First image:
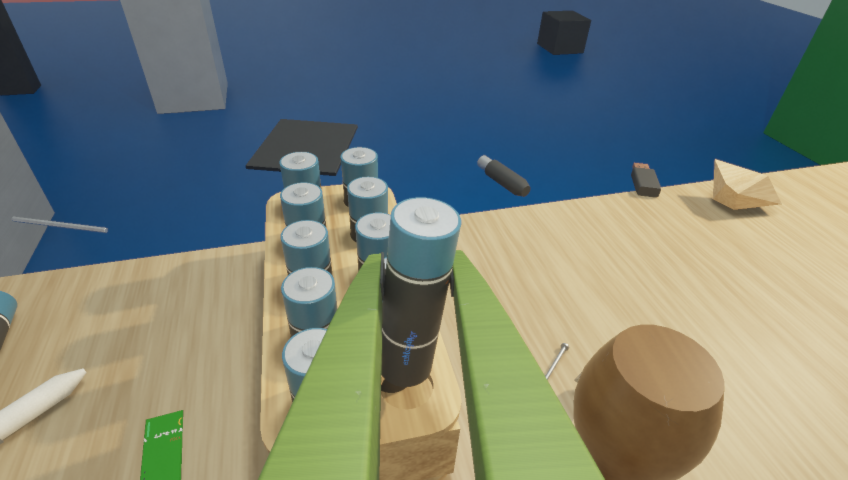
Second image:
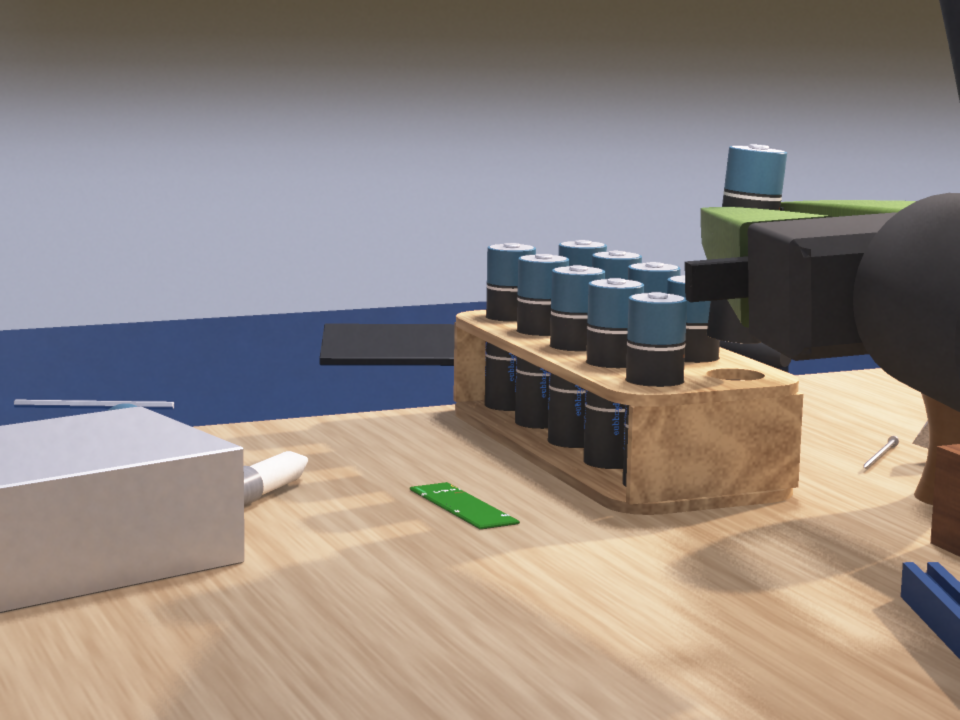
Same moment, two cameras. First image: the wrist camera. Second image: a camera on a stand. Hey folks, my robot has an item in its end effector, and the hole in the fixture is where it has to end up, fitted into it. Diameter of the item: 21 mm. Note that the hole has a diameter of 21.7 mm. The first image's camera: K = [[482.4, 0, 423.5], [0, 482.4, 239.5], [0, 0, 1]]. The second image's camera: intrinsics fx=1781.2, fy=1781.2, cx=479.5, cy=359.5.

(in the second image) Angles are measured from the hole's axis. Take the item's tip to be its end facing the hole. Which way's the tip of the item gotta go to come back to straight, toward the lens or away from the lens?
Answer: Away
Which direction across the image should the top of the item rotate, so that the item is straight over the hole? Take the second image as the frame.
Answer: Left
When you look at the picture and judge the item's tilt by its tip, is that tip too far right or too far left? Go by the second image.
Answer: The tip is too far left.
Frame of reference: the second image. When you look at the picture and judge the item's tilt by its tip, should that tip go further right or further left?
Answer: The tip should go further right.
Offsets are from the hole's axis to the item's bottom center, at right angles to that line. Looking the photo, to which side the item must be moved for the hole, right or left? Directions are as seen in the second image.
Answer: Right
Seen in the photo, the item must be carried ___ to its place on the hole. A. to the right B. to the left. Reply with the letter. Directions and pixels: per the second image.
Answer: A
